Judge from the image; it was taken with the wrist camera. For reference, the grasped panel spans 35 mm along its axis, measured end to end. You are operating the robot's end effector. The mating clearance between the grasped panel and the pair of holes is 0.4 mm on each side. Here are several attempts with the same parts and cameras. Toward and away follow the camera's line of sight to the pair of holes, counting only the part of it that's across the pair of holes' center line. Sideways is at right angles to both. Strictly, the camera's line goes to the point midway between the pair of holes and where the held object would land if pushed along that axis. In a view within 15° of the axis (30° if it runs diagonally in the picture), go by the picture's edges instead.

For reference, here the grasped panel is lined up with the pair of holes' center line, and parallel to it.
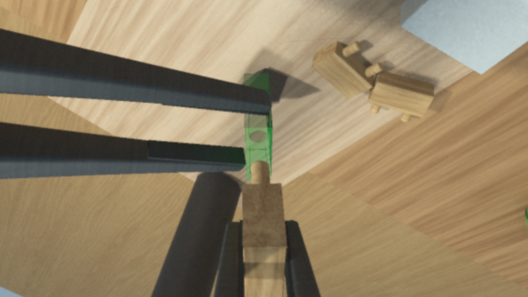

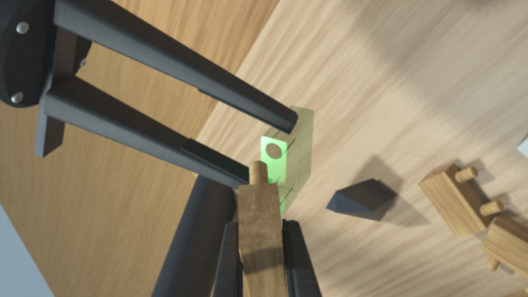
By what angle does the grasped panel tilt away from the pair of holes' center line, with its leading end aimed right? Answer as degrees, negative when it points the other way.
-34

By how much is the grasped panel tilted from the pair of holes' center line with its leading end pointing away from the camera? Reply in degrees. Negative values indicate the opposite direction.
-5

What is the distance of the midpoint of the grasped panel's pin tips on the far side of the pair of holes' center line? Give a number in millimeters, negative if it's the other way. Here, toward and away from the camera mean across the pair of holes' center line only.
-1

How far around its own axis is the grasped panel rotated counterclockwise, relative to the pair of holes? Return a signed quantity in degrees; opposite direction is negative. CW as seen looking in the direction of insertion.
+1

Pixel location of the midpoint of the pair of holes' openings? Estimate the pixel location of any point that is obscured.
[273, 176]

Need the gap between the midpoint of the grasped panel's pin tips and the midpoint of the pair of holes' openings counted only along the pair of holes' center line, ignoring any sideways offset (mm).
9 mm

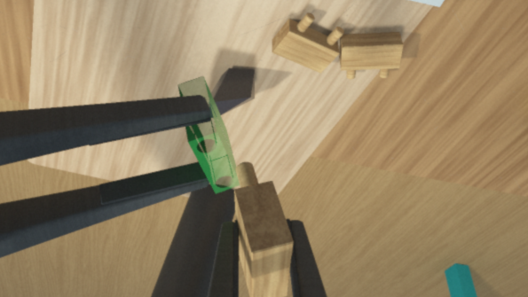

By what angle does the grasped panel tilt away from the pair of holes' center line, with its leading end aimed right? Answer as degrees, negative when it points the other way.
-1

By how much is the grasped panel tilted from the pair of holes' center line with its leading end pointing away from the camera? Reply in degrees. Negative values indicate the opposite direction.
-2

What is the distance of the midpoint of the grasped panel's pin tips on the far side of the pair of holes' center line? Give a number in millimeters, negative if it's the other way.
+11

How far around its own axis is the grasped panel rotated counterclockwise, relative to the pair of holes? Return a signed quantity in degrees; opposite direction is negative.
-13

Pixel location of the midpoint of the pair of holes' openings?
[216, 164]

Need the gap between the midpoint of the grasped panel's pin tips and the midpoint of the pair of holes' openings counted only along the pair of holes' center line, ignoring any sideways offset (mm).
3 mm

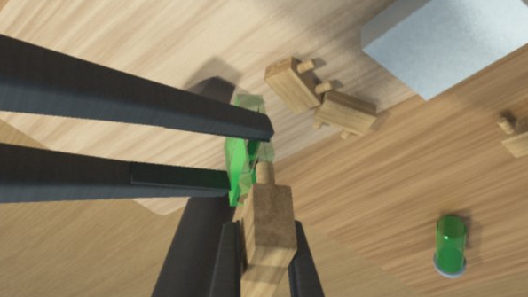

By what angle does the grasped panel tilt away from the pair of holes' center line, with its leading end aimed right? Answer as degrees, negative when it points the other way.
+6

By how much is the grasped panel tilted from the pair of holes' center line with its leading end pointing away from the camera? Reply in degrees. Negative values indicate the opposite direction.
+2

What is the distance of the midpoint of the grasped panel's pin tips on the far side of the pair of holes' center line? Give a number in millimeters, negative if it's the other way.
+1

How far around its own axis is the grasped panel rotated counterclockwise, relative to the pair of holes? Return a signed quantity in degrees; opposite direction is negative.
0

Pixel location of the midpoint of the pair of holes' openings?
[251, 182]

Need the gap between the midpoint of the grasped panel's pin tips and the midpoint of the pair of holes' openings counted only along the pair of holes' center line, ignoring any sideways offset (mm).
0 mm

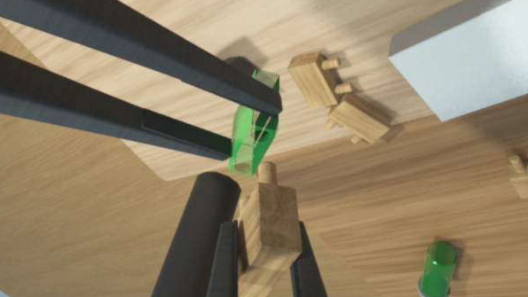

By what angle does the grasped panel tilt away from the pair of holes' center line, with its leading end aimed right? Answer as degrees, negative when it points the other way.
-5

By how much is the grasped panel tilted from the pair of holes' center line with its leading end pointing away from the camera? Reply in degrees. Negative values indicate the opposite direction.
+2

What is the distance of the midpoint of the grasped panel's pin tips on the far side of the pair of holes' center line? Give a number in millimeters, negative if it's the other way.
+1

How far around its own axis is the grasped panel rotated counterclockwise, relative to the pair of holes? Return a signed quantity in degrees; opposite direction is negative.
0

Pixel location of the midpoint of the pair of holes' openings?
[251, 152]

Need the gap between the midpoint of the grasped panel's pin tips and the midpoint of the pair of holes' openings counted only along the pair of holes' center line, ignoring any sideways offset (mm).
13 mm

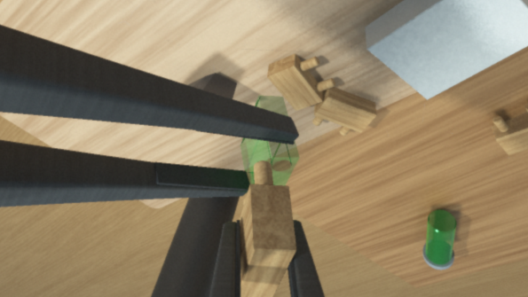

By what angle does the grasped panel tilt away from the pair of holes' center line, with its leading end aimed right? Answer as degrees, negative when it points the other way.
+6

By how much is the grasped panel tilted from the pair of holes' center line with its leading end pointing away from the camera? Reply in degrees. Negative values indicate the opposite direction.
+2

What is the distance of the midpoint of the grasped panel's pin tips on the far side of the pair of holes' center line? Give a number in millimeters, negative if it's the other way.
-4

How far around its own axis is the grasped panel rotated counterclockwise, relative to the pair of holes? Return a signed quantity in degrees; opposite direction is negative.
+4

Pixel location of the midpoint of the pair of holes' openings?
[273, 183]

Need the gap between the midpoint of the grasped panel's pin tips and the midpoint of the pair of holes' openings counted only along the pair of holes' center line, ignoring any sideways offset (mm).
1 mm

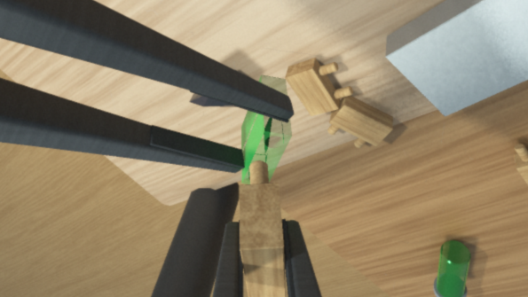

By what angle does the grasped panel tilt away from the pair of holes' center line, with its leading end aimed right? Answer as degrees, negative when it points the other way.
0

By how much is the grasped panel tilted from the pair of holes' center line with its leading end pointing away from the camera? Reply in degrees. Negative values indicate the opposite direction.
0

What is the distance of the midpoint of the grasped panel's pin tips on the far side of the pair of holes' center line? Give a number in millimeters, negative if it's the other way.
+3

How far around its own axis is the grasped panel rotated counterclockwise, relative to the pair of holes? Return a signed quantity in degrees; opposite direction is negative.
+19

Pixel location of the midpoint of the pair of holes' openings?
[265, 160]

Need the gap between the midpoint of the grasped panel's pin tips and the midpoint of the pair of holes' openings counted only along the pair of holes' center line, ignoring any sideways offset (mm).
8 mm
